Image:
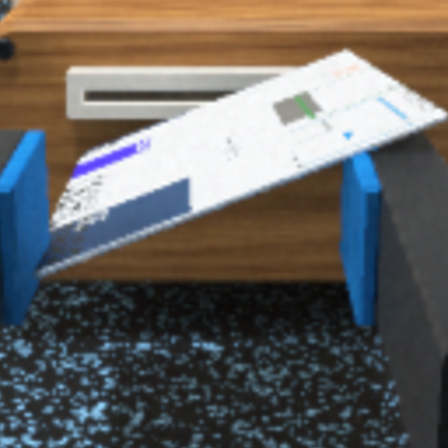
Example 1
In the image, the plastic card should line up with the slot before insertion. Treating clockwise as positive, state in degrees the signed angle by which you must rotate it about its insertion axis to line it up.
+21°
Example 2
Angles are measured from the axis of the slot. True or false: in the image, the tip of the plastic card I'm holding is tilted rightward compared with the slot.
False
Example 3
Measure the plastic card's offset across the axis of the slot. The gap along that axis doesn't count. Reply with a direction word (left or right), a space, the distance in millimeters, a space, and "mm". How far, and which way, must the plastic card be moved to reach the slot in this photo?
right 1.3 mm
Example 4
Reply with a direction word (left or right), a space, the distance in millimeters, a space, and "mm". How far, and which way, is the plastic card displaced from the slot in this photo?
left 1.3 mm
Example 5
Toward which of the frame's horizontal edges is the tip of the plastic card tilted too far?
Toward the bottom edge
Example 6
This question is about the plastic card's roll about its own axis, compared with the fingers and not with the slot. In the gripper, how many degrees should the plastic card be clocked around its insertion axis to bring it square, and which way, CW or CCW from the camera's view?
21° CW
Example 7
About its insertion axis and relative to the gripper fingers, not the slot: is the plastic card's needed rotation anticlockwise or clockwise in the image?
clockwise
